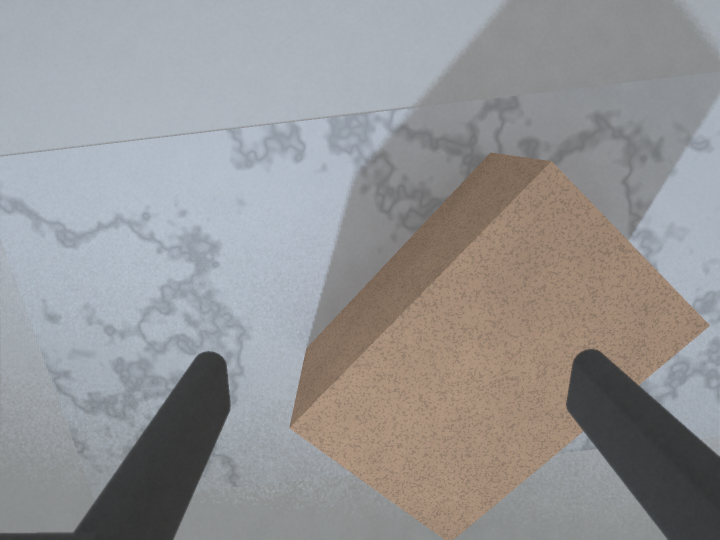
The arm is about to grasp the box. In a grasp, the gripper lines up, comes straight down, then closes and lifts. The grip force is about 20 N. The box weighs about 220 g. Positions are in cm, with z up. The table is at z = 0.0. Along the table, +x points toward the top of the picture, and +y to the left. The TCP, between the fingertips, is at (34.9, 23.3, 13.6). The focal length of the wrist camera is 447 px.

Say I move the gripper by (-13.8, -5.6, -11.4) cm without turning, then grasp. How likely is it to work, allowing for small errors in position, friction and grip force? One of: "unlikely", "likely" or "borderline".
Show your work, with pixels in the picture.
Open fingertips: (407, 492) and (537, 491)
Their height above the table: 2.2 cm
Way in: clear.
Between the pads: nothing. They close 0.8 cm to the side of it.
Answer: unlikely
